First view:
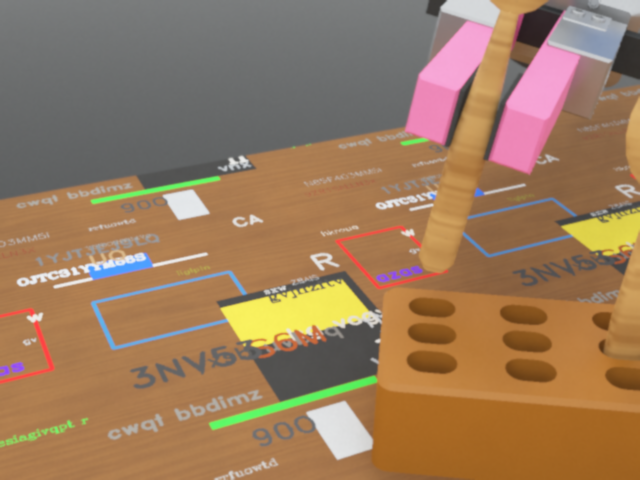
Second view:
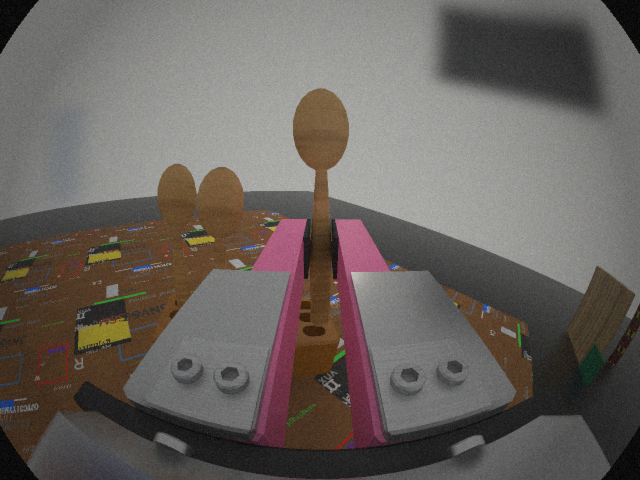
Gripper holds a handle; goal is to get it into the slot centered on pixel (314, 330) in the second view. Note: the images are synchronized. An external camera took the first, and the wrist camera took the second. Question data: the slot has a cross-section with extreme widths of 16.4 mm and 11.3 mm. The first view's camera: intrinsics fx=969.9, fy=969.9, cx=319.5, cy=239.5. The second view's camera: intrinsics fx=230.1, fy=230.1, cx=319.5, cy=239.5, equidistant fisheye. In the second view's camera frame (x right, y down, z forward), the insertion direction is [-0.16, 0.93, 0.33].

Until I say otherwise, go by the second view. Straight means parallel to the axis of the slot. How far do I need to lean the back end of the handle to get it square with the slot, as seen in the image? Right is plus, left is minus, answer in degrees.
8.4°

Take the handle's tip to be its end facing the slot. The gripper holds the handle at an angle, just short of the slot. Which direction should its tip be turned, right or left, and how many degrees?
Left, 8.4 degrees

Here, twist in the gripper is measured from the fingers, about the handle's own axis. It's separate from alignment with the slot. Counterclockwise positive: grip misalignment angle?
+13.4°

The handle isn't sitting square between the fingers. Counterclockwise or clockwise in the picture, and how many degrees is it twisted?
Counterclockwise, 13.4°

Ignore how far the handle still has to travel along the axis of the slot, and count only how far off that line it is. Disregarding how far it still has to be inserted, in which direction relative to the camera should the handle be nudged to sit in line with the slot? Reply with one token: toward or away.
away

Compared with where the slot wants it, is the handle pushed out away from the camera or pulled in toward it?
Pulled in

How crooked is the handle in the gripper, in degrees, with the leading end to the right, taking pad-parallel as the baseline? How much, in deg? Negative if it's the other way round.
0.0

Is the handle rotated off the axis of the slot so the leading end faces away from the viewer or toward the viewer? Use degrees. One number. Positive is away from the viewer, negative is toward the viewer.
2.3

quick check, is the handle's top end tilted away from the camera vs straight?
no

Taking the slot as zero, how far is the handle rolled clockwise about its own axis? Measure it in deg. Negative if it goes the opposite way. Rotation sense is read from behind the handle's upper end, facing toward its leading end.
2.9

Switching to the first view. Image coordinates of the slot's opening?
[432, 307]

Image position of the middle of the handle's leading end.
[433, 268]

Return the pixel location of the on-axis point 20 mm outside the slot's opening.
[437, 259]

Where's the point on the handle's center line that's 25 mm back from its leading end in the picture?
[451, 208]

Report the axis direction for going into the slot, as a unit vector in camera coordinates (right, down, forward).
[-0.03, 0.85, 0.53]

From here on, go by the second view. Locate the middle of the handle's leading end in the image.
[320, 324]

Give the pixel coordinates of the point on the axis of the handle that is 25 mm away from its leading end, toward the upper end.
[320, 292]

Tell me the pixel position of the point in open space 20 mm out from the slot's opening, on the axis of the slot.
[318, 308]

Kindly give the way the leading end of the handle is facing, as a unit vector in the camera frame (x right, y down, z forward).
[-0.01, 0.94, 0.35]

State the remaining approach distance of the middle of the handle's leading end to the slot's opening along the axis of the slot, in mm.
11.9 mm

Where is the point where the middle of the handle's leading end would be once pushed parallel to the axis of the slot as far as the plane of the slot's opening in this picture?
[317, 337]

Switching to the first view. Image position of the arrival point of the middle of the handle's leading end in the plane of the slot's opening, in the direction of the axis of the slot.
[430, 296]
